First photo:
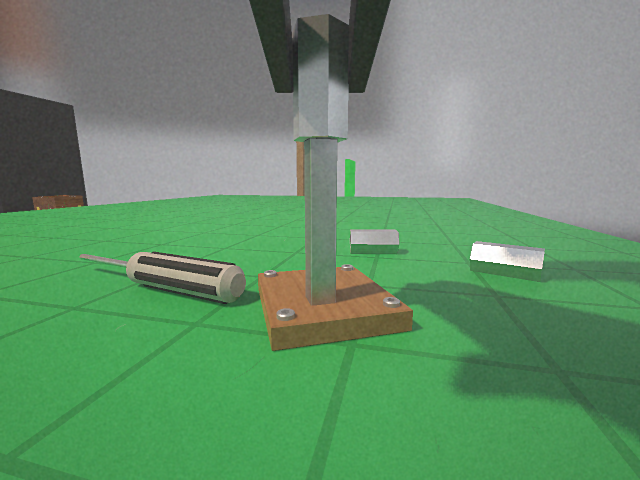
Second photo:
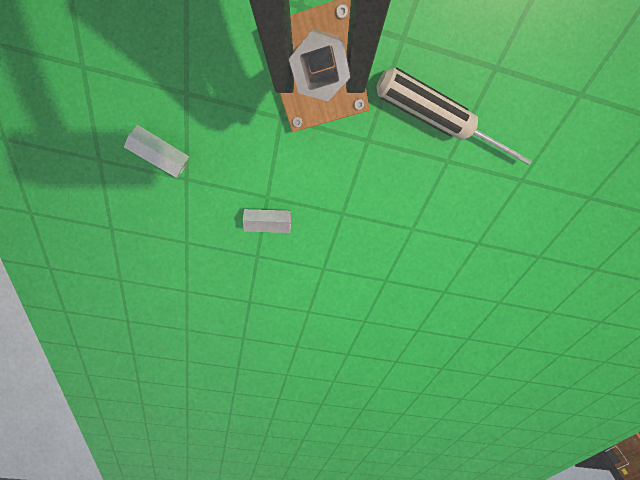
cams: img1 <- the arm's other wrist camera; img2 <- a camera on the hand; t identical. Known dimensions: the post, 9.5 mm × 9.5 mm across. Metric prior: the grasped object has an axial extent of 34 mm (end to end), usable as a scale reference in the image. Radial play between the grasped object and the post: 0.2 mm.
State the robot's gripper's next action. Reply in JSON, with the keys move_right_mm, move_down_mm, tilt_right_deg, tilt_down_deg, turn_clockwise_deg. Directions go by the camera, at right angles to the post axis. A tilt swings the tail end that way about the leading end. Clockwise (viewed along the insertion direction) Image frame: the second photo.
{"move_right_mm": -0.1, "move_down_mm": -0.1, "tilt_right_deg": 0, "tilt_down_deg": 0, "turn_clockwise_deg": 0}
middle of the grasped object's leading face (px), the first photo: x=320, y=140
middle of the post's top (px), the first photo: x=320, y=140
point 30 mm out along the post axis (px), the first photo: x=320, y=43
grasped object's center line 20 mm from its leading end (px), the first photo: x=320, y=76
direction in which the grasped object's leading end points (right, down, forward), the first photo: [0.00, 0.98, 0.19]
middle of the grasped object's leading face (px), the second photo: x=319, y=56
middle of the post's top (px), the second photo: x=319, y=56
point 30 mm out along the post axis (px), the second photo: x=319, y=66
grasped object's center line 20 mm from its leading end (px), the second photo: x=319, y=62
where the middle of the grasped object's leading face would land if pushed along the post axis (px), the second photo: x=319, y=56
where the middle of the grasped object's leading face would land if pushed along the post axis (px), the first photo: x=320, y=140
